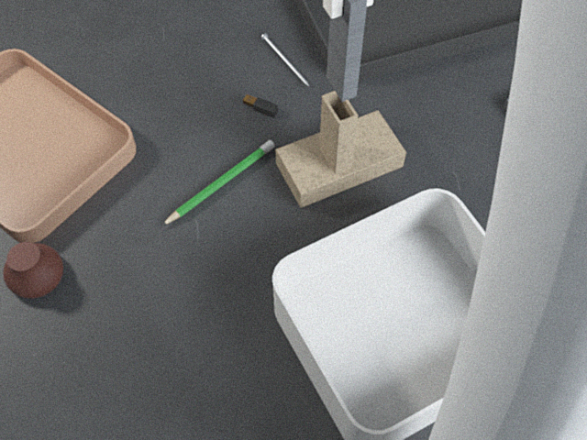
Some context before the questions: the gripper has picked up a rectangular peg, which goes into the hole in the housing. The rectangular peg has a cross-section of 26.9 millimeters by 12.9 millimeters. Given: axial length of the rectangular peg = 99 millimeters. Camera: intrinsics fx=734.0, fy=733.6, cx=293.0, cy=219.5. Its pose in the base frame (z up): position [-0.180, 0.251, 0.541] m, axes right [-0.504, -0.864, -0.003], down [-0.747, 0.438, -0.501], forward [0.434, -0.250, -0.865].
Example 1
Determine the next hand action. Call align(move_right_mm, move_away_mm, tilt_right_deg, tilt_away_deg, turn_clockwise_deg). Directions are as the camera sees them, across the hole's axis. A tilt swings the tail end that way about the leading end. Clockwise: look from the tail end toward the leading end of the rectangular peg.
align(0.0, -0.1, 0, 0, 0)

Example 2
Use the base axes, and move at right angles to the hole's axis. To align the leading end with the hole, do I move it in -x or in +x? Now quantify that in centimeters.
0.0 cm

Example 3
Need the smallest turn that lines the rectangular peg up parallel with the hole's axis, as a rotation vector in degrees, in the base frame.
[0, 0, 0]

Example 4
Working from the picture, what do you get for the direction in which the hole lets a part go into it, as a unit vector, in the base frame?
[0.00, 0.00, -1.00]

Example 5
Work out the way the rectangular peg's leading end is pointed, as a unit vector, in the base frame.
[0.00, 0.01, -1.00]

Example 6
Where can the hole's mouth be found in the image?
(339, 106)

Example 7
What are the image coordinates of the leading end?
(341, 86)

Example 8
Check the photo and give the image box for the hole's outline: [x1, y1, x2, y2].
[324, 91, 355, 121]

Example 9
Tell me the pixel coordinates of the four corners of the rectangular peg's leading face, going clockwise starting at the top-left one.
(326, 77), (340, 72), (356, 96), (341, 101)

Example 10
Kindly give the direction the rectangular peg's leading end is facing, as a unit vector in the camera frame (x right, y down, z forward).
[0.00, 0.51, 0.86]

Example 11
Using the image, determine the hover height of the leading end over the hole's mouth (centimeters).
2.3

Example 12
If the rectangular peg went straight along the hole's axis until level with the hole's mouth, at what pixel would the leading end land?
(339, 105)

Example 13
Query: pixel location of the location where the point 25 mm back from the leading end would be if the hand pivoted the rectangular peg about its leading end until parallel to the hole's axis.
(343, 64)
